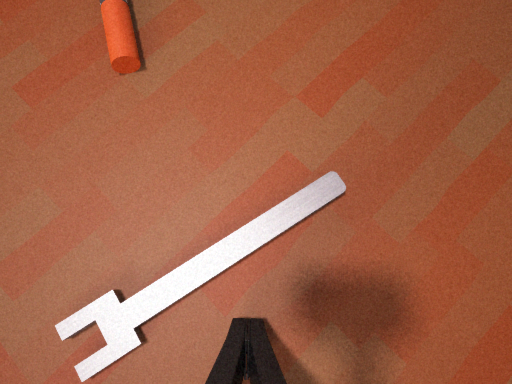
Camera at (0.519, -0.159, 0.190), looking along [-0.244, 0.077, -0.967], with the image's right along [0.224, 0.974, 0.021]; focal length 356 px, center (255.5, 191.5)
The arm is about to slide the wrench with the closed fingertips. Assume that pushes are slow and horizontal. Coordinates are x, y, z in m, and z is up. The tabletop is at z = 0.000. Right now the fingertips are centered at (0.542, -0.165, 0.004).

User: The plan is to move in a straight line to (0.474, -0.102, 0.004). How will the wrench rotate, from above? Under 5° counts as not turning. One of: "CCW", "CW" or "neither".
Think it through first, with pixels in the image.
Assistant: The push goes from (247, 336) to (332, 177).
In the image, it goes mostly up.
The center of mass is at (202, 268).
The push's line passes right of the center of mass.
Pushing up, right of the center of mass, turns it counterclockwise.
Answer: CCW

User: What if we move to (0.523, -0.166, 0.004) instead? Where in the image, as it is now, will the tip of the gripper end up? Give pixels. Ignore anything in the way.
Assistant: (235, 297)
